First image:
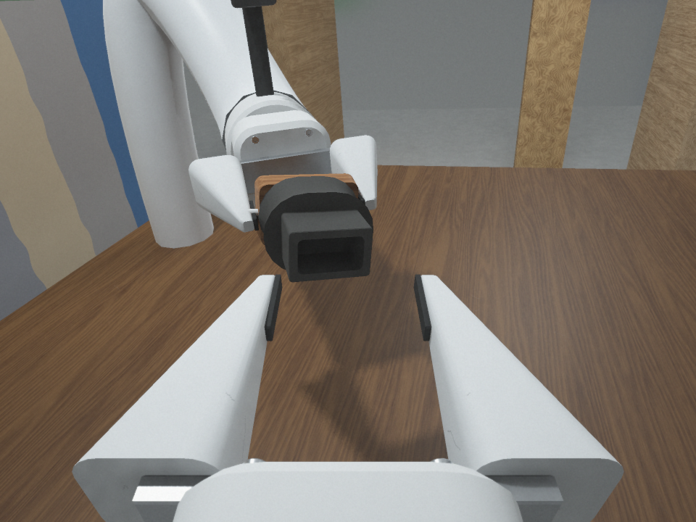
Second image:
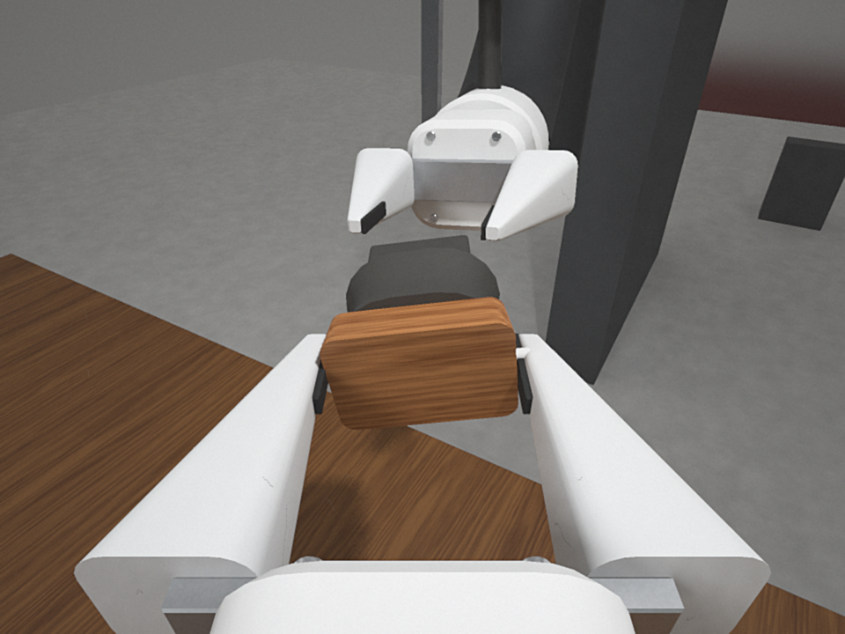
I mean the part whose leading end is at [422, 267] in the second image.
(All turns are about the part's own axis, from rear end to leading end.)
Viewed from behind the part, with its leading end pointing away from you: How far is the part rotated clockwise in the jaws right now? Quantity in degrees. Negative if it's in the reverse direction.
-8

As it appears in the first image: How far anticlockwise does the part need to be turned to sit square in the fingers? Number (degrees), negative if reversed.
8

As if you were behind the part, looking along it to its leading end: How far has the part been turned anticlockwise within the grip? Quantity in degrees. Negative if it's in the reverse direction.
8
